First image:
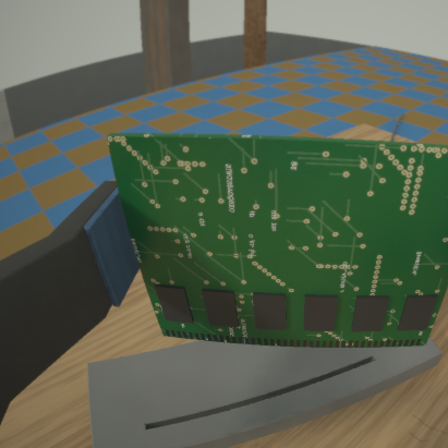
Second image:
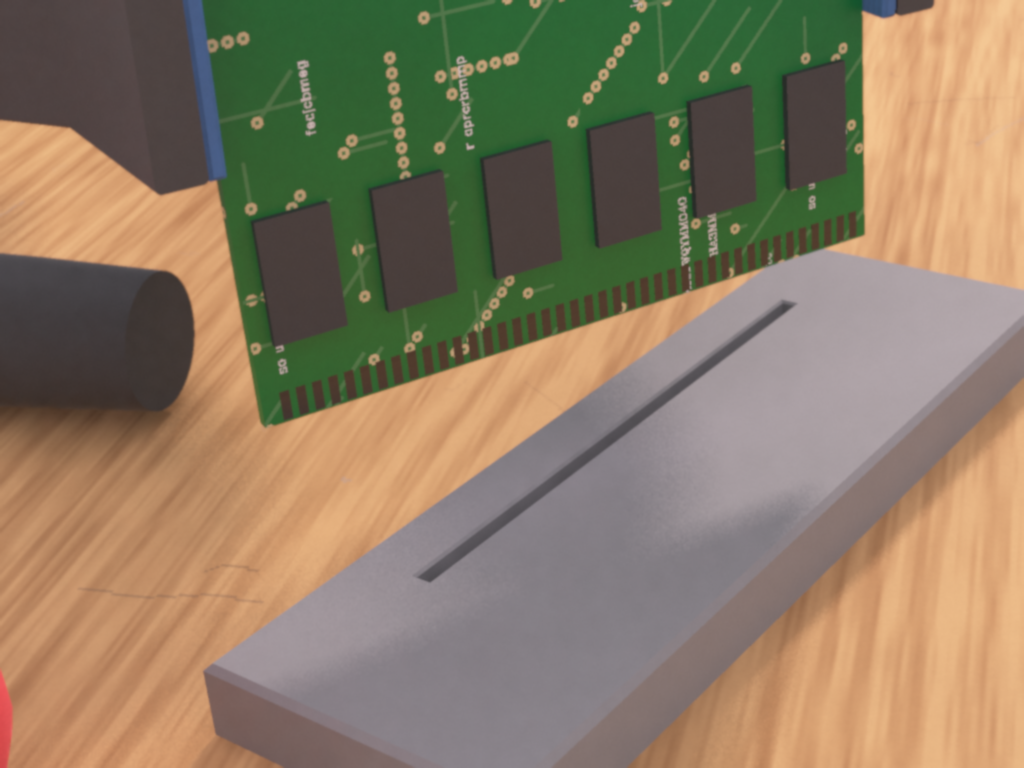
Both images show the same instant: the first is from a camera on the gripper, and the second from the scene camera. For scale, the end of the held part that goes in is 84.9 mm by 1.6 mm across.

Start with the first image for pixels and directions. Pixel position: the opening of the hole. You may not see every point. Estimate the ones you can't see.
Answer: (265, 396)
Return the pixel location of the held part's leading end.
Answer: (293, 345)
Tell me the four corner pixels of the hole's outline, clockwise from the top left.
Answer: (149, 423), (368, 357), (371, 361), (150, 428)
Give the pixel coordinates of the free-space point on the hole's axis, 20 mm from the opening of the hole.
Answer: (260, 365)
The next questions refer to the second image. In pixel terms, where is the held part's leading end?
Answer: (584, 323)
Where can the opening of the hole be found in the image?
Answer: (627, 423)
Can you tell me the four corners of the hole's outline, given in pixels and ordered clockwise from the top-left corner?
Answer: (424, 569), (777, 304), (789, 307), (438, 574)
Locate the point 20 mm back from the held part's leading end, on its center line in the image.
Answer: (570, 170)
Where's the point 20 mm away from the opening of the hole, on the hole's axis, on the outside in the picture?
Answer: (619, 287)
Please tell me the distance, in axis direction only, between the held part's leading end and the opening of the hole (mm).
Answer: 20.8 mm
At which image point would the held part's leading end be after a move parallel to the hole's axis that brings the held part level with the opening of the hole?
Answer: (594, 469)
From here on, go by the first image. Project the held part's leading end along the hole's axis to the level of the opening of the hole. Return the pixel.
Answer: (294, 379)
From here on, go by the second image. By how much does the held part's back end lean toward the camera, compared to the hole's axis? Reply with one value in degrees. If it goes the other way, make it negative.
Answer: -1
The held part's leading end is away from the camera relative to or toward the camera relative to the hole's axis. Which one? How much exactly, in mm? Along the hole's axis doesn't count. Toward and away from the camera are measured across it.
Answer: toward, 11.6 mm
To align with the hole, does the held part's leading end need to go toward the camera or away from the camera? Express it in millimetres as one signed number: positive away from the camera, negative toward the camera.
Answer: 11.6
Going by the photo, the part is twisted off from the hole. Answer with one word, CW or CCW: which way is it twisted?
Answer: CW
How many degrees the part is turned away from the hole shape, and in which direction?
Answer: 24° clockwise
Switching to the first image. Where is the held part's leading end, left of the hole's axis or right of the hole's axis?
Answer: right
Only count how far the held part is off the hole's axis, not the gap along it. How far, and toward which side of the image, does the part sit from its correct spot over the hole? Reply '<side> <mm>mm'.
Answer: right 10.7mm
